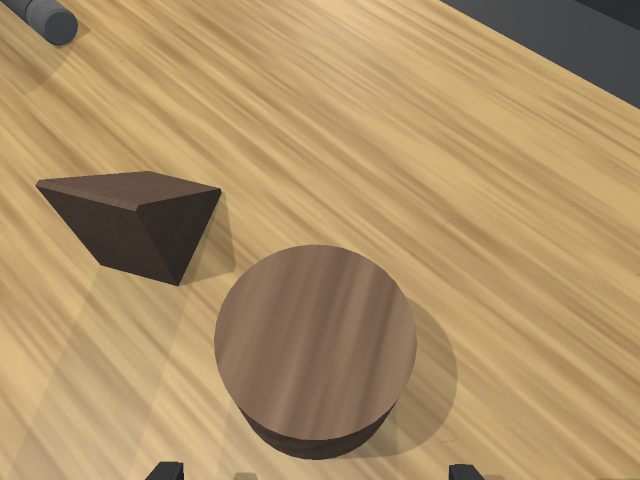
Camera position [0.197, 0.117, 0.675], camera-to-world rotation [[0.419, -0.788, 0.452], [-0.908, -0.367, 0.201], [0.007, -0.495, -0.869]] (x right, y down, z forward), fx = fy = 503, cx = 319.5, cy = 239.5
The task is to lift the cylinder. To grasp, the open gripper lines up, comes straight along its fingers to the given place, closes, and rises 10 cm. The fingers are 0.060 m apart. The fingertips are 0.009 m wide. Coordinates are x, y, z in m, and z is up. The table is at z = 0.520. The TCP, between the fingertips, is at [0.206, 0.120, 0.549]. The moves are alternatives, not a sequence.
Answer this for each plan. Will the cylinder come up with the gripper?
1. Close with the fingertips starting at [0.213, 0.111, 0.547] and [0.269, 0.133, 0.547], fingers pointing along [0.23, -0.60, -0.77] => Yes
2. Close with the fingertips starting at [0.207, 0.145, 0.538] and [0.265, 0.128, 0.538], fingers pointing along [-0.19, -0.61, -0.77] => Yes
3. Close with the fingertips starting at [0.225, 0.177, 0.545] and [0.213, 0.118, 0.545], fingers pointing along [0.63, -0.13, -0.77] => No
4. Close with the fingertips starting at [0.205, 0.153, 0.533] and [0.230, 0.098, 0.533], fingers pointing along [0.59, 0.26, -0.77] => No
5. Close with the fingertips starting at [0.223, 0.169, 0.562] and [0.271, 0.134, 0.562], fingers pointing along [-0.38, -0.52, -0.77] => No
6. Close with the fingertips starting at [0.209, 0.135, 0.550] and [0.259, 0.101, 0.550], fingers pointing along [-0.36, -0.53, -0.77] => No
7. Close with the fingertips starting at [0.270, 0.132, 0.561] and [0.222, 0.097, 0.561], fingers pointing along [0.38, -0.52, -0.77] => No
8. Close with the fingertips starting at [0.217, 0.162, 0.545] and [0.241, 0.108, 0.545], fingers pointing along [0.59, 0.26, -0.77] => Yes
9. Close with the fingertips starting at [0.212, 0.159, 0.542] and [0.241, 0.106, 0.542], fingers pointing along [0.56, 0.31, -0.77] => Yes
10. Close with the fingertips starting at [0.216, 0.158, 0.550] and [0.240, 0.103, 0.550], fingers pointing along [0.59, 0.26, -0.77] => Yes
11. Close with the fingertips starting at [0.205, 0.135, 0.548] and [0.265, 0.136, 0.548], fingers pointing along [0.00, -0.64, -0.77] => Yes
